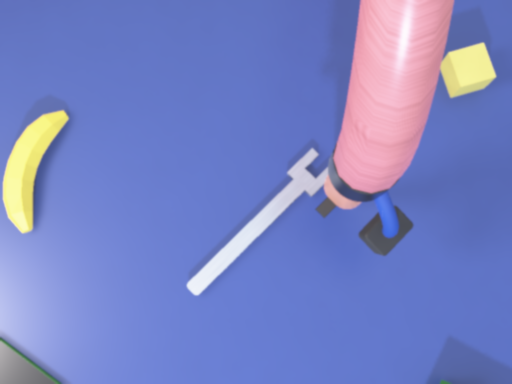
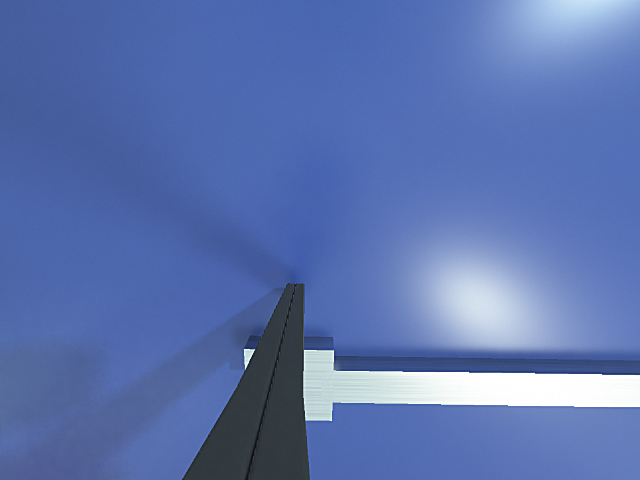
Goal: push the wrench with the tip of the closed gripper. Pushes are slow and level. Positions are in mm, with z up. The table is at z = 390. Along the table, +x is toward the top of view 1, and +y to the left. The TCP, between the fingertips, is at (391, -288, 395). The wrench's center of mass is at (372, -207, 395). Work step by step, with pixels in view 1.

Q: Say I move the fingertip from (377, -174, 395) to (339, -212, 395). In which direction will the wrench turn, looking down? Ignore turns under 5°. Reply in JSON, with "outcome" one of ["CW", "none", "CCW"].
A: Center of mass: (264, 218)
Path: (234, 214) to (268, 248)
Looking along the push, its line passes 20 mm right of the center of mass.
Pushing on the right turns it counterclockwise.
Answer: {"outcome": "CCW"}
